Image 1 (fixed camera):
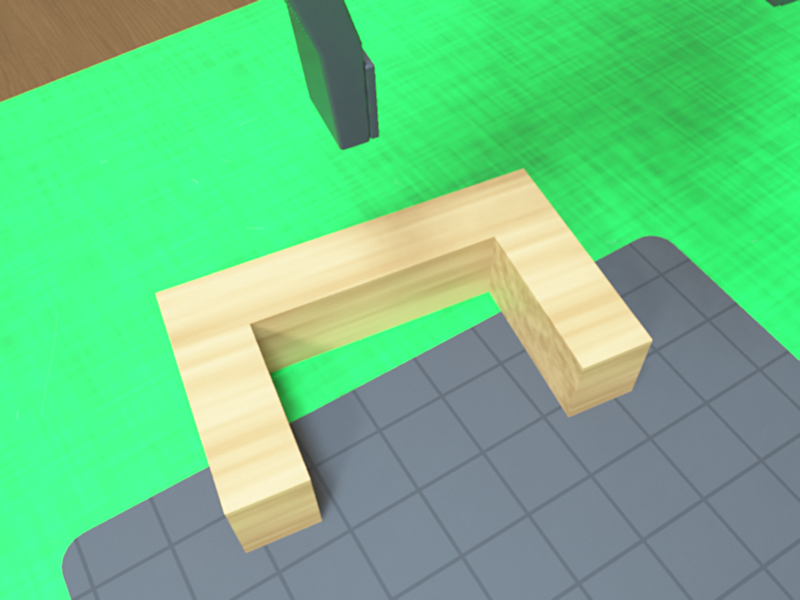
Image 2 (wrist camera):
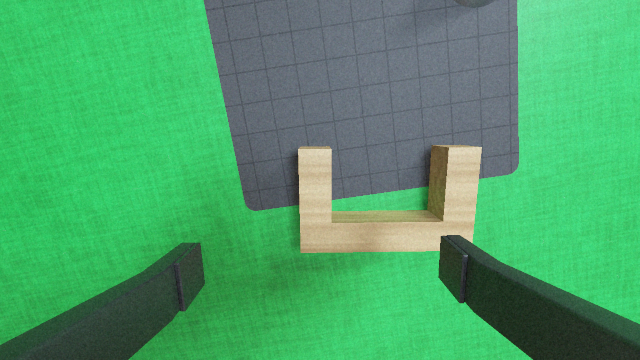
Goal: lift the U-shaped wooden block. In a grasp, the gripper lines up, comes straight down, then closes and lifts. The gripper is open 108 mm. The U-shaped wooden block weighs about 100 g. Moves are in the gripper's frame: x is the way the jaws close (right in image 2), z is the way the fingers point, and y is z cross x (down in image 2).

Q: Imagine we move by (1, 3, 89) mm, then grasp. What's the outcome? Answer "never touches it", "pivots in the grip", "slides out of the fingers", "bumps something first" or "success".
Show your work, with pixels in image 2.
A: Open fingertips: (251, 211) and (389, 207)
Their height above the table: 18 mm
Way in: a finger hits the U-shaped wooden block at (393, 224).
Answer: bumps something first

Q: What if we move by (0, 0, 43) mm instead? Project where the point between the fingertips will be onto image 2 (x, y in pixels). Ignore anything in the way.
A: (320, 226)

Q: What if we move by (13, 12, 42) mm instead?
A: (341, 246)
